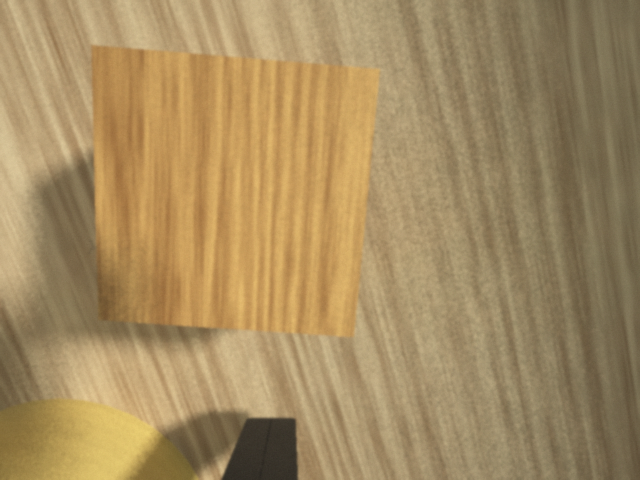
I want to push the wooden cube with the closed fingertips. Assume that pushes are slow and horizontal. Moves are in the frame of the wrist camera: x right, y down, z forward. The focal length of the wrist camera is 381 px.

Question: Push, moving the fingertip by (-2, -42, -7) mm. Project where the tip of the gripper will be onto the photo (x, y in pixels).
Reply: (259, 255)

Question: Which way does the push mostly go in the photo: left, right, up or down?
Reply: up

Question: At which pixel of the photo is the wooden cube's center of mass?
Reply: (253, 193)

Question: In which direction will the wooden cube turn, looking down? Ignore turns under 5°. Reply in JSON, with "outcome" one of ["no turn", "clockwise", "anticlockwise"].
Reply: {"outcome": "no turn"}

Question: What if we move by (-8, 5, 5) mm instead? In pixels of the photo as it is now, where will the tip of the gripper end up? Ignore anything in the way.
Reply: (242, 436)
